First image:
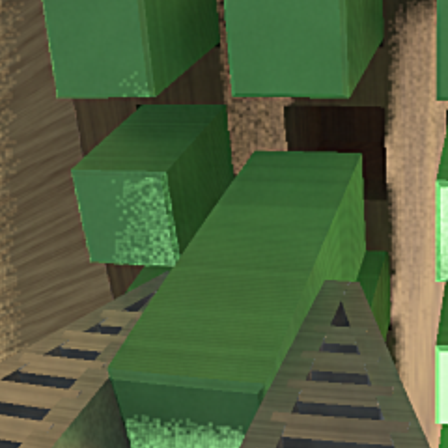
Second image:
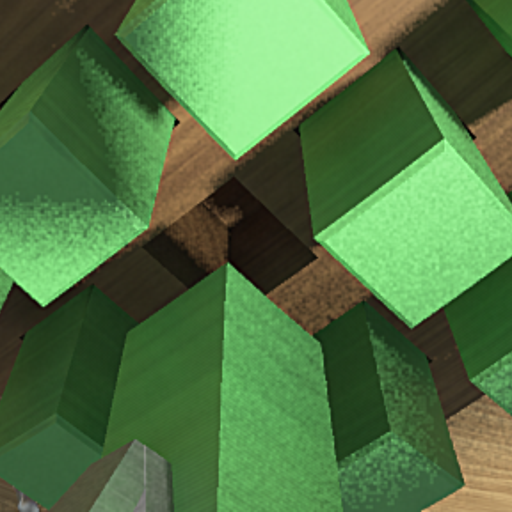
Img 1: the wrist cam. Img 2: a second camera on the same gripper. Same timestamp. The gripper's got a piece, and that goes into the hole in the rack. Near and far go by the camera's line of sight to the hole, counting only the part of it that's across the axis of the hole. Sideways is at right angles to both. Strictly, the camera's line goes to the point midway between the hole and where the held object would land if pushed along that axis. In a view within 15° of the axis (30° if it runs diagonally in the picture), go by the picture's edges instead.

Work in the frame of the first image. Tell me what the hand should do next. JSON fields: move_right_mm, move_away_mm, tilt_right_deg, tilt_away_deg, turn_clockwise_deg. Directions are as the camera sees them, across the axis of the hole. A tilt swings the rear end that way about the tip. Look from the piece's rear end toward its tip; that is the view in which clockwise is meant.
{"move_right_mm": 0.2, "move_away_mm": 0.3, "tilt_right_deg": 0, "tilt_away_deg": 0, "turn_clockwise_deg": 0}
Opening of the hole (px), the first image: (335, 153)
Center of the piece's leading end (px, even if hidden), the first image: (311, 199)
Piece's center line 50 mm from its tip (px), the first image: (197, 441)
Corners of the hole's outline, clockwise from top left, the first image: (283, 104), (384, 106), (387, 200), (290, 197)
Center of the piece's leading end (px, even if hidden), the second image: (224, 336)
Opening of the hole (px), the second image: (230, 253)
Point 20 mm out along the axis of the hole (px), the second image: (225, 350)
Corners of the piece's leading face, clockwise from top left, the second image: (136, 330), (227, 266), (312, 340), (221, 398)
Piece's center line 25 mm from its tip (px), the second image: (218, 508)
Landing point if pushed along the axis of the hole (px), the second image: (228, 254)
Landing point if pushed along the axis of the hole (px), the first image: (335, 151)
